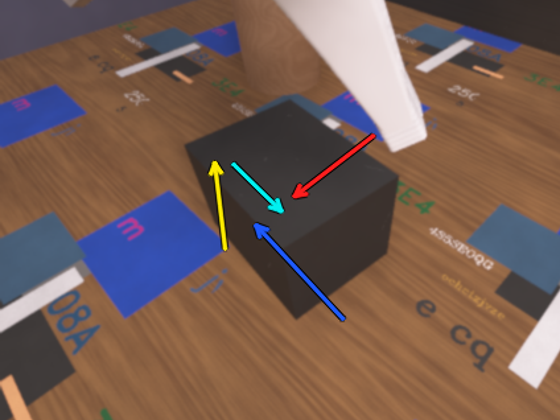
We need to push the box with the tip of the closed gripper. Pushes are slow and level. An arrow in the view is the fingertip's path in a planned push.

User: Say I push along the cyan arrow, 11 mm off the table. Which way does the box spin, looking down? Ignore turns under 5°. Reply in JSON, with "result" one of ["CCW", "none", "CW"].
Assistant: {"result": "none"}
